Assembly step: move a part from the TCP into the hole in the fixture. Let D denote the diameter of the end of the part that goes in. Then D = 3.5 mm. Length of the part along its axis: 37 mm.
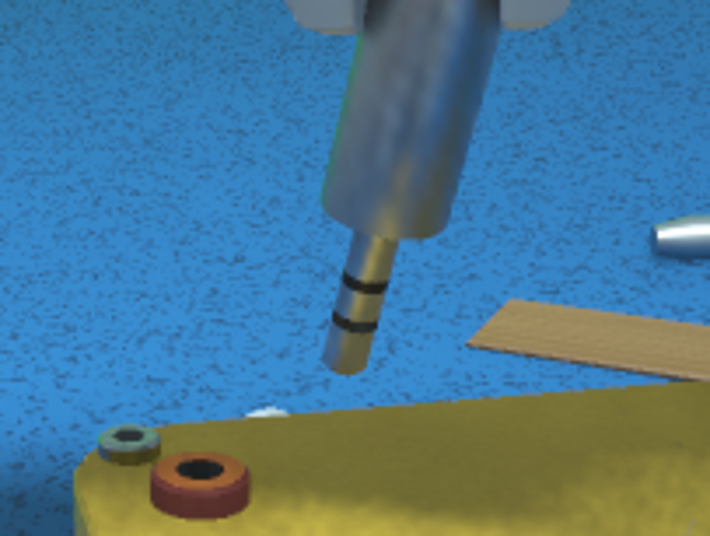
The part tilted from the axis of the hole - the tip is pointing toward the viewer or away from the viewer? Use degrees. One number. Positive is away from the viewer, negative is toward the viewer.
9

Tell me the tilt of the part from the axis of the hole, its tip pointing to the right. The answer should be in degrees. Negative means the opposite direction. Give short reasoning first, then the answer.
Tip at [342, 367]
20 mm back along its center line: [402, 137]
If it were straight, that would be at [349, 119]
The difference has a component of 51.8 px to the right
At about 14.13 px/mm, that's 51.8 / 14.13 = 3.7 mm
Its top leans asin(3.7 / 20) = 11° that way, so its tip points to the left
Answer: -11

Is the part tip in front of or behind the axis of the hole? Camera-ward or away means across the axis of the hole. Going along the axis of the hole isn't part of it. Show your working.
Tip at [342, 367], hole at [200, 470]
Gap along the axis ≈ 6.4 mm
Pushed straight in, it lands at [340, 441]
Its miss has a component of 31.0 px away from the viewer
Scale that way ≈ 5.34 px/mm
Offset = 31.0 / 5.34 = 5.8 mm
Answer: behind

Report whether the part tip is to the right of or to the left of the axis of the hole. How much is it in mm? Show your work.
Tip at [342, 367], hole at [200, 470]
Gap along the axis ≈ 6.4 mm
Pushed straight in, it lands at [340, 441]
Its miss has a component of 140.3 px to the right
Scale that way ≈ 13.01 px/mm
Offset = 140.3 / 13.01 = 10.8 mm
Answer: right, 10.8 mm
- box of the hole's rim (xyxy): [175, 459, 224, 480]
